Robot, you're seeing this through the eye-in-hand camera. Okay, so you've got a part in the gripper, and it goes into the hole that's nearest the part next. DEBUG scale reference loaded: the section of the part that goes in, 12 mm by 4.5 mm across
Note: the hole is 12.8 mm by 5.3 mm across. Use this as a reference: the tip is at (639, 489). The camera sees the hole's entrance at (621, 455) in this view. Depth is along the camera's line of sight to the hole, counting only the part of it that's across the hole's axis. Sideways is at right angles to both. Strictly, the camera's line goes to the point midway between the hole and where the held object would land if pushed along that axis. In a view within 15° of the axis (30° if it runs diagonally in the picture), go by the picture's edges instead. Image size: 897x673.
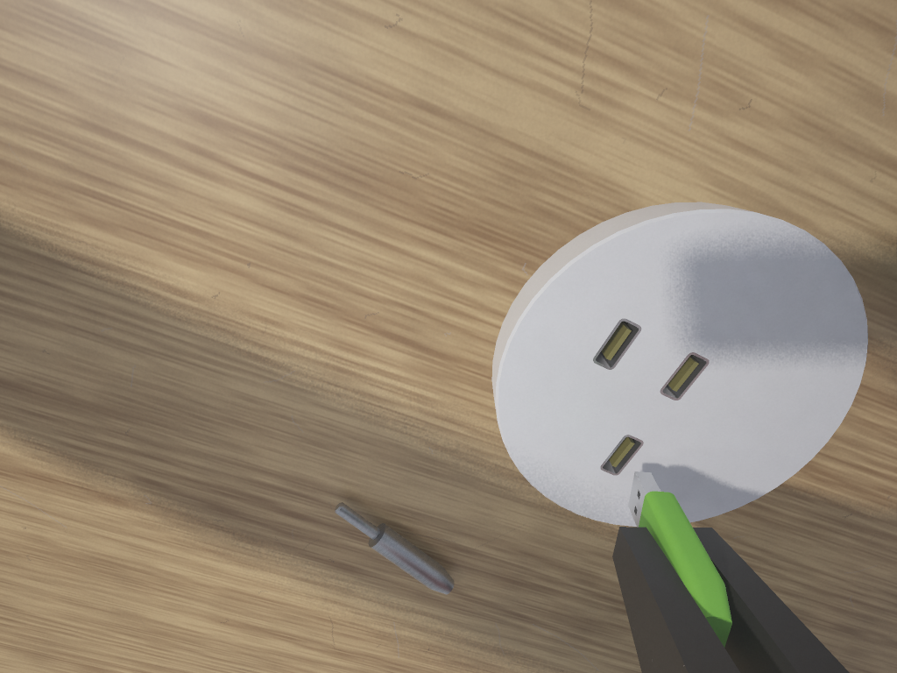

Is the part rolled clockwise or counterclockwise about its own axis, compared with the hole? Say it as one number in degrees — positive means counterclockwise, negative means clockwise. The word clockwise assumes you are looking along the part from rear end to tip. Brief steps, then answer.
Across its tip, its midline runs from (631, 488) to (647, 489)
Matched to the hole, that would run from (632, 486) to (646, 492)
So it's rolled about 25° counterclockwise
=> +25

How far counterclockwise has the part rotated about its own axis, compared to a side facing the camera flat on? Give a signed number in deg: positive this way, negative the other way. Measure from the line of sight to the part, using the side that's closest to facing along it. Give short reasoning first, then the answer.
Across its tip, its midline runs from (631, 488) to (647, 489)
Square to the camera, that would run from (631, 492) to (647, 486)
So it's rolled about 29° clockwise
=> -29

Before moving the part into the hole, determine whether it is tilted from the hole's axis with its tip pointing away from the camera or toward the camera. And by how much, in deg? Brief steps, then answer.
Tip at (639, 489)
20 mm back along its center line: (665, 544)
If it were straight, that would be at (670, 549)
The difference has a component of 5.7 px toward the camera
At about 3.01 px/mm, that's 5.7 / 3.01 = 1.9 mm
Its rear end leans asin(1.9 / 20) = 5° that way, so its tip points away from the camera
=> Away, 5°

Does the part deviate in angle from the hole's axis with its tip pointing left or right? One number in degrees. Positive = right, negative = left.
+2

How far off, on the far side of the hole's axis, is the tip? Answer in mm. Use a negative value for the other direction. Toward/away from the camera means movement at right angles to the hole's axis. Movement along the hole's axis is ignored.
+6.3

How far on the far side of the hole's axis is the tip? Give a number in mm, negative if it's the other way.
+6.3
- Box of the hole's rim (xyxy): [601, 435, 642, 474]
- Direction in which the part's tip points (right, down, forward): [0.09, -0.34, 0.94]
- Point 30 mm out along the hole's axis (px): (665, 539)
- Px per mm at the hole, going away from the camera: 2.7
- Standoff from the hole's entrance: 7.8 mm
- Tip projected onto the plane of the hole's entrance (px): (629, 470)
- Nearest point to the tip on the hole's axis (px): (631, 473)
